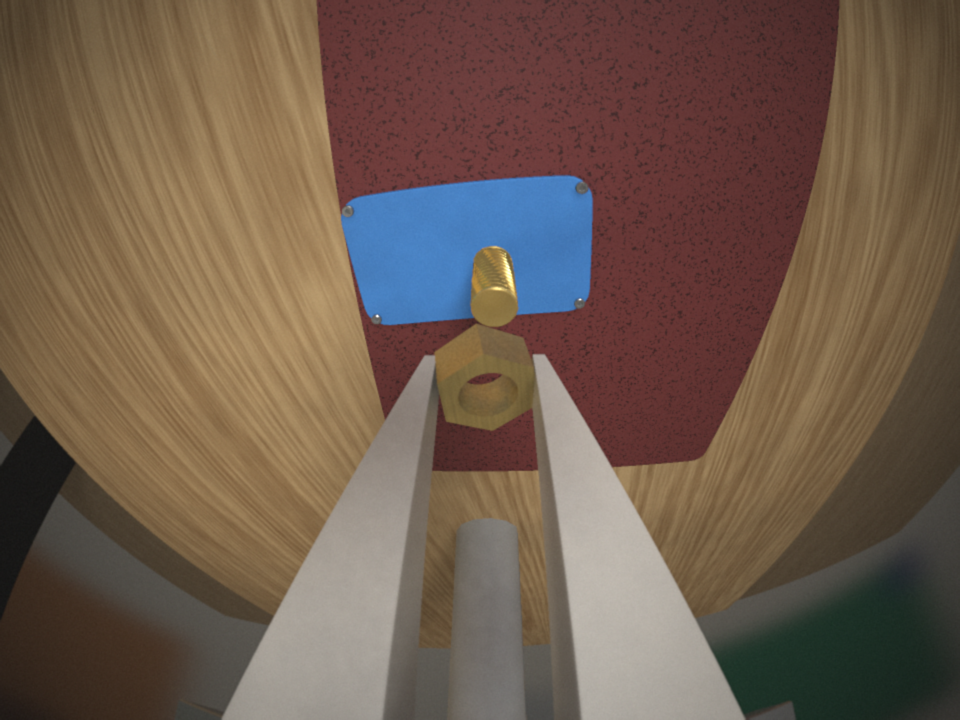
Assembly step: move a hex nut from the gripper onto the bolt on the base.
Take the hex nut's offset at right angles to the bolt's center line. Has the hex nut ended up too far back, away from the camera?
Yes
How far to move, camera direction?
7.9 mm toward the camera.
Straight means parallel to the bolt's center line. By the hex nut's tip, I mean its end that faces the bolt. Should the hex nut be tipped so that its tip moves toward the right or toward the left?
Its tip should move toward the right.
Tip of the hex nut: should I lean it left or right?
Right.
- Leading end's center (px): (481, 363)
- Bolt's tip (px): (494, 308)
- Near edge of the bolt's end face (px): (494, 289)
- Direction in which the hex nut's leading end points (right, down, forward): [-0.14, -0.62, 0.77]
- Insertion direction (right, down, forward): [0.01, -0.63, 0.78]
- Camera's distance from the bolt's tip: 16.9 cm
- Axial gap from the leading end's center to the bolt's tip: 25.6 mm
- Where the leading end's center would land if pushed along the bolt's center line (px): (481, 324)
